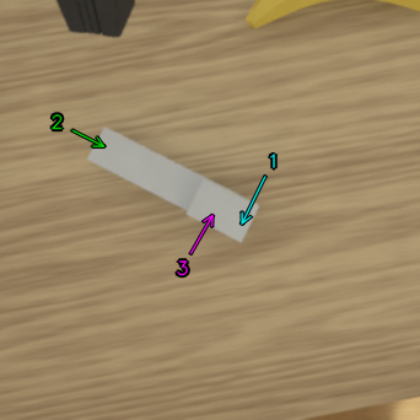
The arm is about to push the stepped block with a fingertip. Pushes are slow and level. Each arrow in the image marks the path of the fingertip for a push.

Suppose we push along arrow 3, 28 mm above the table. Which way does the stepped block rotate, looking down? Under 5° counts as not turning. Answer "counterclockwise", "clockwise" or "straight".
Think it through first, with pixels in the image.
The push goes from (190, 253) to (212, 215).
In the image, it goes mostly up.
The center of mass is at (187, 189).
The push's line passes right of the center of mass.
Pushing up, right of the center of mass, turns it counterclockwise.
Answer: counterclockwise
